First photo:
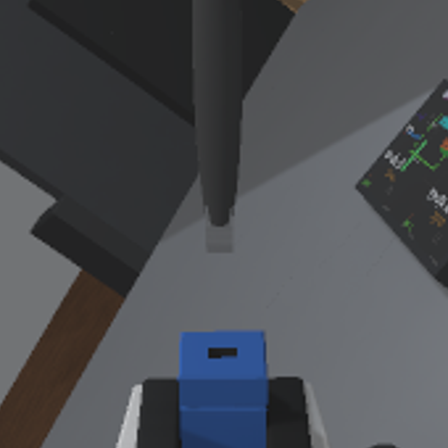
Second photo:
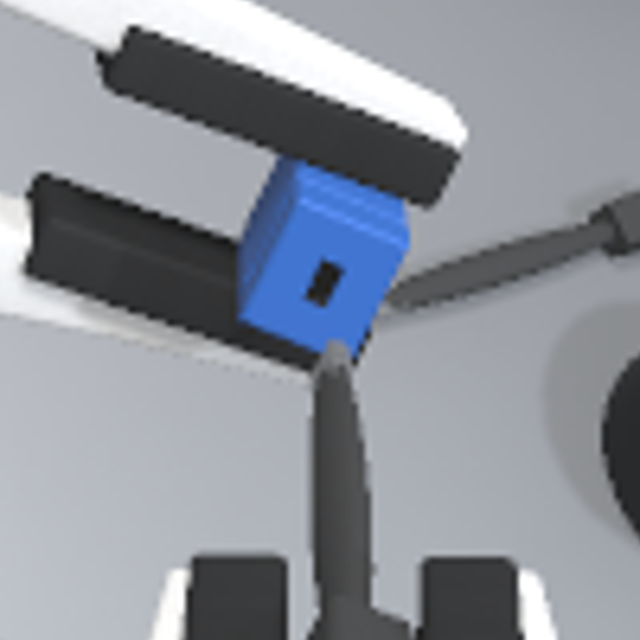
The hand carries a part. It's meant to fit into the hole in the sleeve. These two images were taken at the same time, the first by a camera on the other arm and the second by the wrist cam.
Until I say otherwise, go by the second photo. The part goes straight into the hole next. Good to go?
Yes. It's lined up and straight, so push it straight in.
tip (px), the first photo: (219, 249)
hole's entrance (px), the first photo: (222, 352)
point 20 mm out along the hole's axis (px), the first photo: (221, 239)
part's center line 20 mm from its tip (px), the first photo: (218, 119)
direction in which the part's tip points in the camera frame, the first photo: [0.02, 0.74, 0.68]
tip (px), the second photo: (330, 360)
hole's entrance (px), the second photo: (324, 284)
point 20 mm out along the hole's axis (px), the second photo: (330, 370)
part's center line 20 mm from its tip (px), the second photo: (336, 461)
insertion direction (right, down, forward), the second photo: [-0.02, -0.47, 0.88]
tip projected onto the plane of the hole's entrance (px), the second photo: (324, 281)
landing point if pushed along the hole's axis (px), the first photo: (221, 352)
